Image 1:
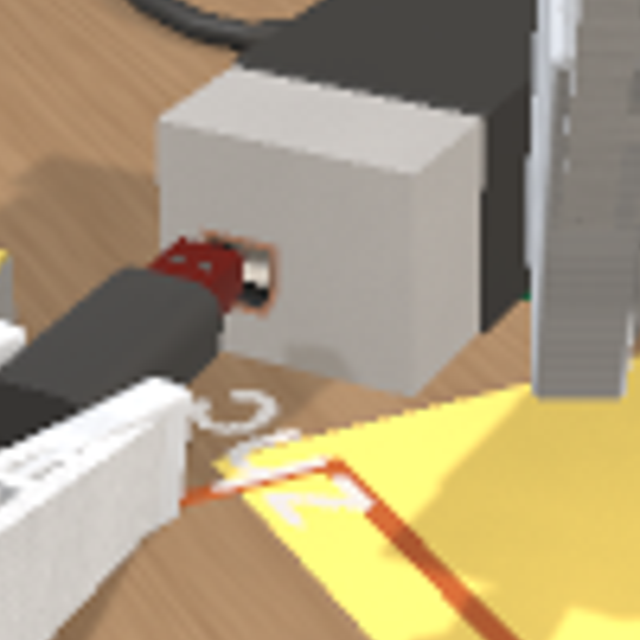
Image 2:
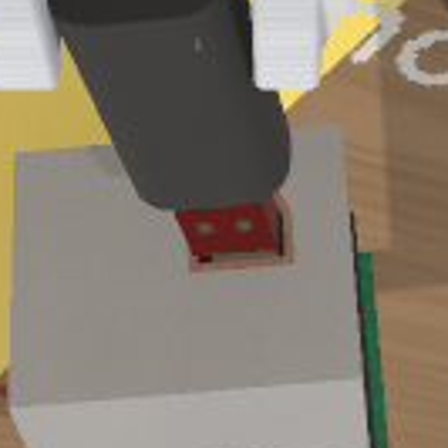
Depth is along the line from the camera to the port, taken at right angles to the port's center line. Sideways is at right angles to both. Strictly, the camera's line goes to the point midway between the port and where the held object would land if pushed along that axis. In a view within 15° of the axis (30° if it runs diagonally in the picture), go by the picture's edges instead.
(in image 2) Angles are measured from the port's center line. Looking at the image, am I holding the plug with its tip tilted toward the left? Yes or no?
No
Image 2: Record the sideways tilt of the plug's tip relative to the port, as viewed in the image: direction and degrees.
Right, 5°
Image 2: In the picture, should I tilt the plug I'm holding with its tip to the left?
Yes
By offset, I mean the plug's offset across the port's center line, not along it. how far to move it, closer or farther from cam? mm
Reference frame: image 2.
farther, 2.7 mm
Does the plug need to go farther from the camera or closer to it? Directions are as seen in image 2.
Farther from the camera, by 2.7 mm.
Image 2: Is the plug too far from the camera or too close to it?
Too close to the camera, by 2.7 mm.
